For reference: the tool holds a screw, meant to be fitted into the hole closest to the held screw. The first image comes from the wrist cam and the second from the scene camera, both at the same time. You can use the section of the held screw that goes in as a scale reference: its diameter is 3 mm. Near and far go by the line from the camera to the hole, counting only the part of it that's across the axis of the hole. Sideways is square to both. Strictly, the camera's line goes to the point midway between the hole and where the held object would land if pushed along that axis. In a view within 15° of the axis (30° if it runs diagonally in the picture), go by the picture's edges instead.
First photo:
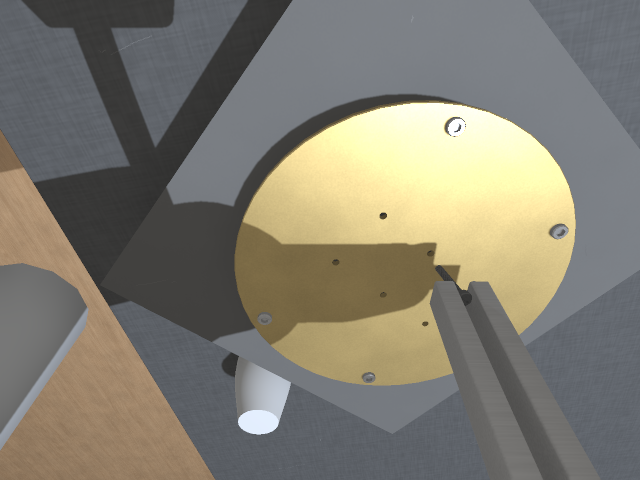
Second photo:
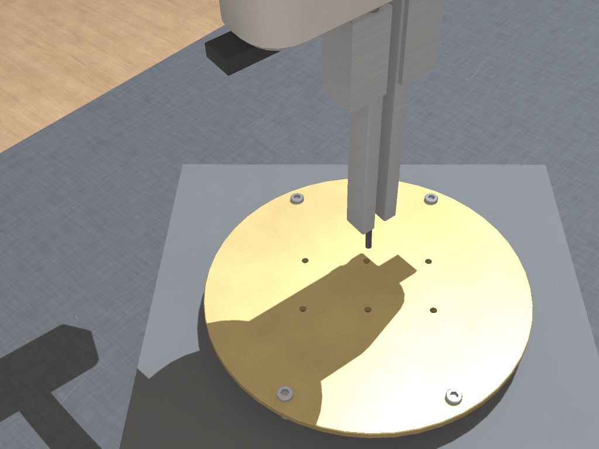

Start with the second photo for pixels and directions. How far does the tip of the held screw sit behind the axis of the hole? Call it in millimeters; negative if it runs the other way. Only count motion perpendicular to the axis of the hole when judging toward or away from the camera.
0
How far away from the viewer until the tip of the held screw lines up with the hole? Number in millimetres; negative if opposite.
0
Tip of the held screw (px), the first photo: (438,267)
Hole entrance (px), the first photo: (430,253)
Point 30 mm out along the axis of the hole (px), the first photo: (454,298)
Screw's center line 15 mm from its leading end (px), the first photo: (454,287)
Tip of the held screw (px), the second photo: (368,246)
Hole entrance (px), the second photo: (366,261)
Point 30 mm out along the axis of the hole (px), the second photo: (368,216)
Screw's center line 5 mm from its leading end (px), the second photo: (368,238)
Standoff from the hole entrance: 10 mm
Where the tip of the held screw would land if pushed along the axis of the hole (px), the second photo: (367,261)
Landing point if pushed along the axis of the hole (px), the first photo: (431,254)
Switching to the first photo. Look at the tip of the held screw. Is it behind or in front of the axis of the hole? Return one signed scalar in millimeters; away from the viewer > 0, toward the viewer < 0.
1
